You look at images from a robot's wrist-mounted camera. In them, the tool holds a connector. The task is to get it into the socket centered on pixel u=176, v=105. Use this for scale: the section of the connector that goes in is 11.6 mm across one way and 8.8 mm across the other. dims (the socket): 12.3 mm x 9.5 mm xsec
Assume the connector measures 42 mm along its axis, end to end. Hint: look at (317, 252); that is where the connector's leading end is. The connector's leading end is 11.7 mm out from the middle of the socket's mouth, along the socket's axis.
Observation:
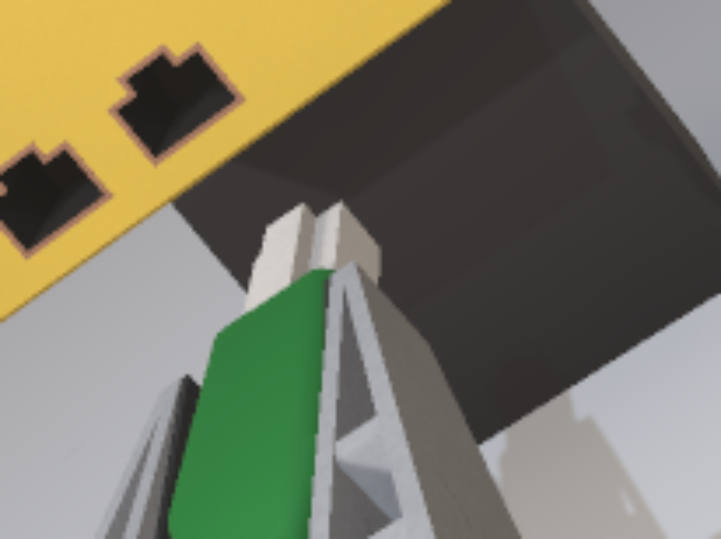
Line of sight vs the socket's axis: 25 degrees
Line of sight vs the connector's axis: 33 degrees

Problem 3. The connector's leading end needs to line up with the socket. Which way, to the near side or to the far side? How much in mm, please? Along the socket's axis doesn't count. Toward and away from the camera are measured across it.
Near side, 6.3 mm

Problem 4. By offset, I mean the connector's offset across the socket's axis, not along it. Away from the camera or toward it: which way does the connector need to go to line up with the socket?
toward

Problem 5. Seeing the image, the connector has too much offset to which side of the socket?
The right

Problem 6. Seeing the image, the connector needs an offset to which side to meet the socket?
The left

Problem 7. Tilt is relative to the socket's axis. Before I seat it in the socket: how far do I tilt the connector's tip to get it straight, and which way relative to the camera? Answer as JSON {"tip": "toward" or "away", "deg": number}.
{"tip": "away", "deg": 2}

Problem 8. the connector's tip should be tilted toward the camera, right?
no
